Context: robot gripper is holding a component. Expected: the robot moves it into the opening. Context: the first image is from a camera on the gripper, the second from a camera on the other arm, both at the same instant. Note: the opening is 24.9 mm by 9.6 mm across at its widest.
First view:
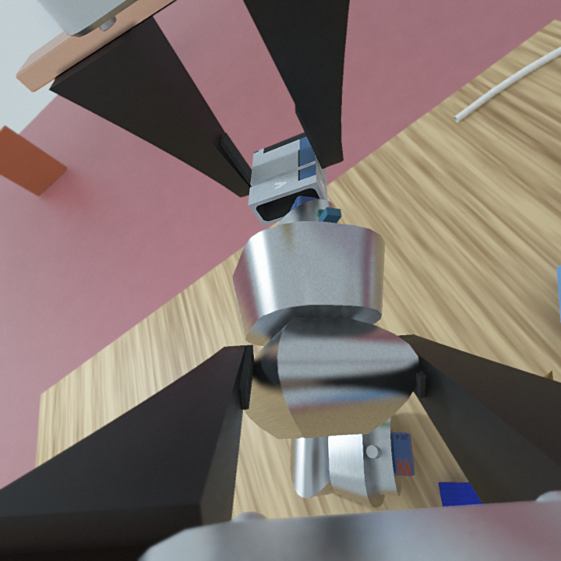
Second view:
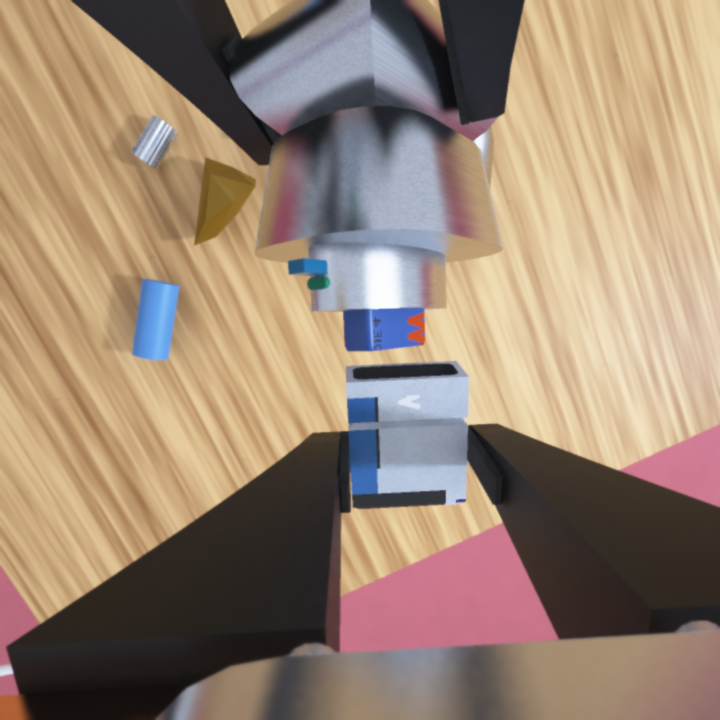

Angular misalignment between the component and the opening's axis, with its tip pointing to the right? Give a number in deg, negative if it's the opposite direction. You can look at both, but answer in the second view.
1
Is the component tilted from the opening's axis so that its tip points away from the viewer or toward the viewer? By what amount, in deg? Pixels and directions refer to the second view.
toward, 12°
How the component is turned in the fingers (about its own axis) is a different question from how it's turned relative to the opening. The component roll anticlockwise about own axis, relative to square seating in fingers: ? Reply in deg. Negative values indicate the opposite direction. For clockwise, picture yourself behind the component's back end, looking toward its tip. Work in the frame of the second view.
-17
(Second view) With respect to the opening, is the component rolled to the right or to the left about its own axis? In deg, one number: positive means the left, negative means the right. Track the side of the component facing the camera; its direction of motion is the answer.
-49
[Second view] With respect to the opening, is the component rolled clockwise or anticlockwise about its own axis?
anticlockwise
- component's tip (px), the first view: [298, 214]
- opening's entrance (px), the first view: [288, 205]
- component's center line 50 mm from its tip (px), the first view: [310, 346]
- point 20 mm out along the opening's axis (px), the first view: [287, 245]
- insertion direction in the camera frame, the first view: [0.02, -0.83, 0.56]
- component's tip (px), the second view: [387, 347]
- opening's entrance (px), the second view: [404, 371]
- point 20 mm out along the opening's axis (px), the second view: [403, 287]
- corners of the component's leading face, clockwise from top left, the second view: [344, 351], [400, 344], [425, 344], [370, 351]
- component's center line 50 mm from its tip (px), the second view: [379, 130]
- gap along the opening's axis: 5.8 mm
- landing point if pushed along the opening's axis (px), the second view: [387, 370]
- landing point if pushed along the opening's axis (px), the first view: [298, 203]
